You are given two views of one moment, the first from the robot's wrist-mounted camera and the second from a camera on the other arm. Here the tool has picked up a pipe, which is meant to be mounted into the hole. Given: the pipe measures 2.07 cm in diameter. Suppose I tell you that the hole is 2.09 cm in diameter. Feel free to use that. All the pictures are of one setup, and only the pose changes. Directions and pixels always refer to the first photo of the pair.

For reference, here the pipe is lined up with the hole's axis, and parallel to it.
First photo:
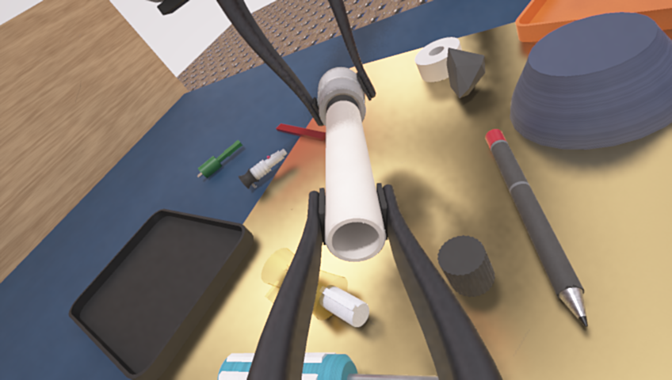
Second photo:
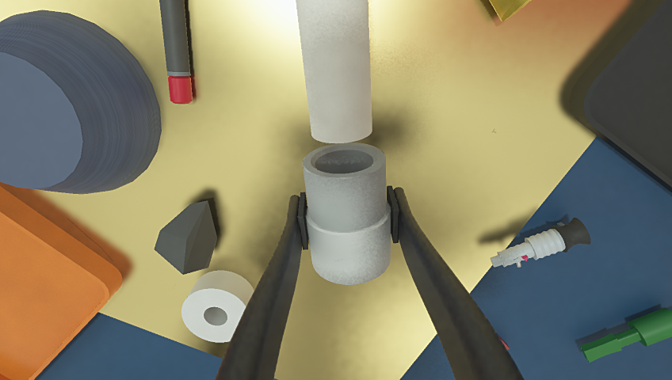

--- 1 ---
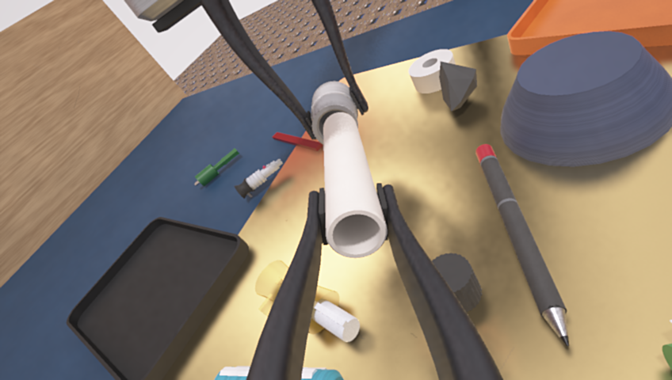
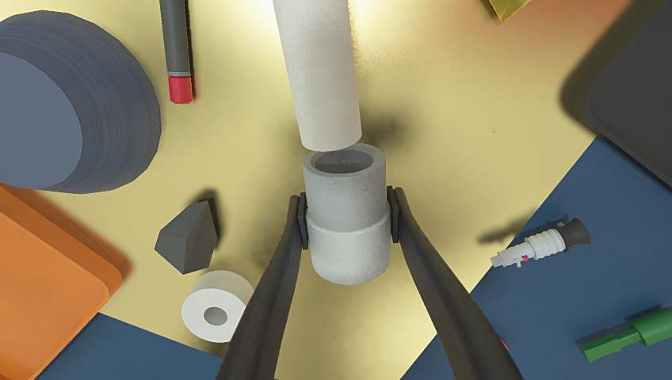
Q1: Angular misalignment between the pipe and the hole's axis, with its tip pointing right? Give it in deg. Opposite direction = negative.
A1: -1
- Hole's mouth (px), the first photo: (335, 126)
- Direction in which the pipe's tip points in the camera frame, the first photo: [-0.04, -0.46, 0.89]

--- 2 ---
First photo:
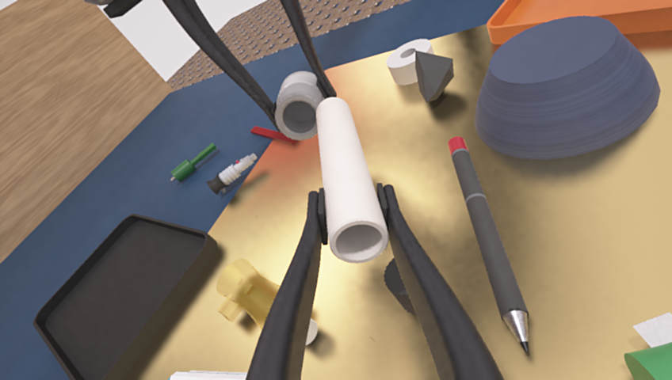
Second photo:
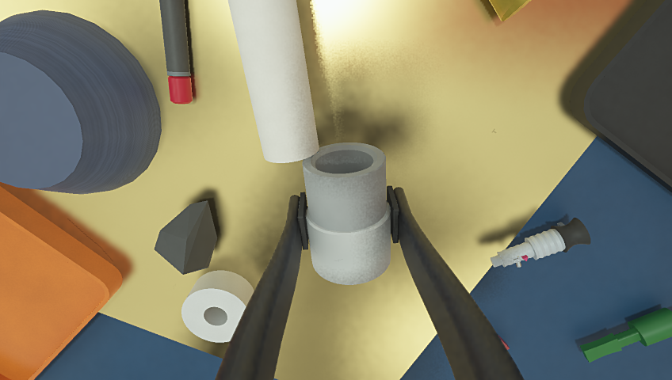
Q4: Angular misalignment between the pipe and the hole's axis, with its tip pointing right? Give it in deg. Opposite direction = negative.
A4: -4
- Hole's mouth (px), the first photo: (299, 118)
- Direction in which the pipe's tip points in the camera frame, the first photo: [-0.08, -0.56, 0.83]

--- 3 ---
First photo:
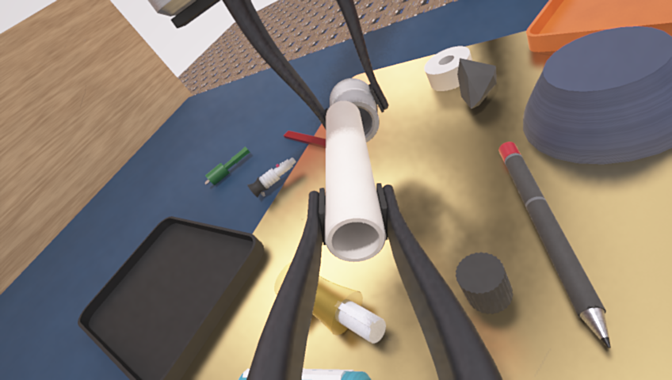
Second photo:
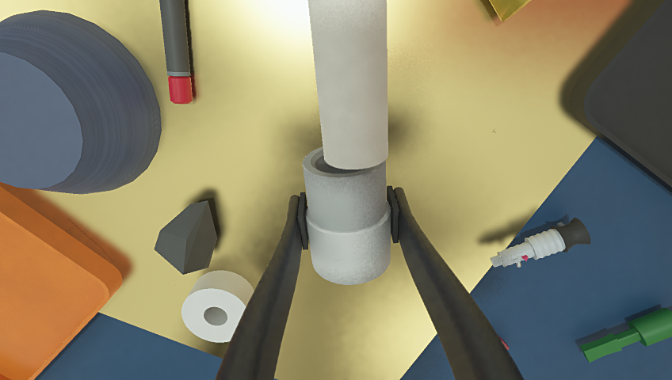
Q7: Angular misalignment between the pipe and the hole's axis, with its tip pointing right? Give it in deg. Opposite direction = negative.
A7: 0
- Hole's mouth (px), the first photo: (356, 124)
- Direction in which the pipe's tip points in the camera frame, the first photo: [-0.02, -0.53, 0.85]

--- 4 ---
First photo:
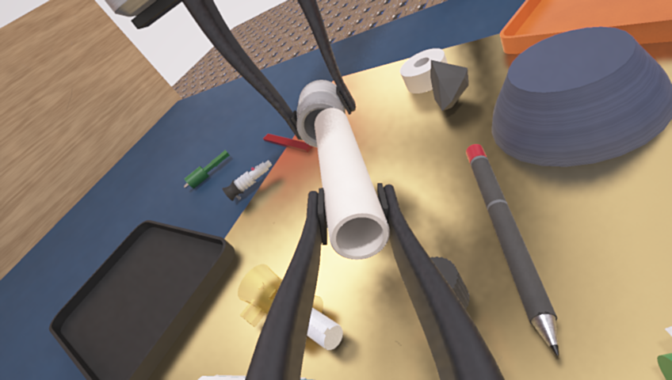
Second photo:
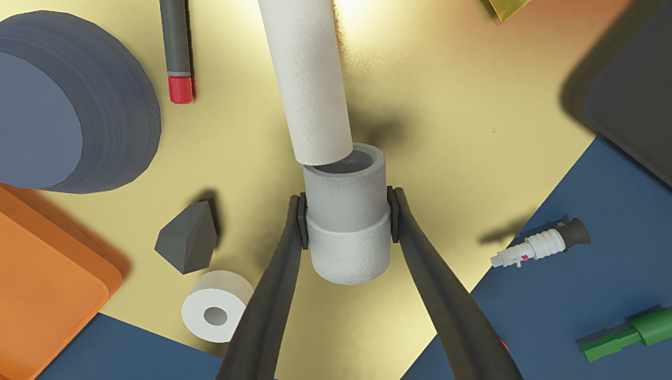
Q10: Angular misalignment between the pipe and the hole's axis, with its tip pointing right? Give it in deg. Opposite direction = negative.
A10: -4
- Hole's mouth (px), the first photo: (320, 126)
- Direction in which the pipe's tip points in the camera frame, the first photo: [-0.09, -0.49, 0.87]

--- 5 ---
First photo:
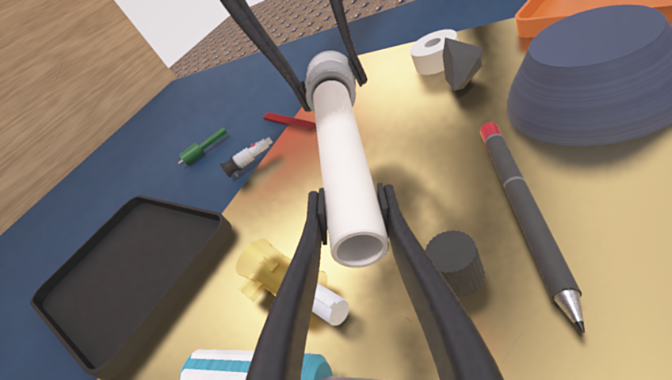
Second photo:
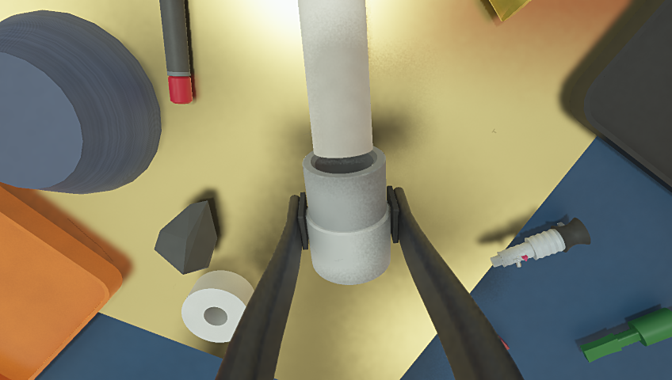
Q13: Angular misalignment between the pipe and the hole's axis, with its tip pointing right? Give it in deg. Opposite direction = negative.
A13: -4
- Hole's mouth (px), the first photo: (331, 95)
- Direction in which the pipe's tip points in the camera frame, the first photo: [-0.10, -0.65, 0.75]
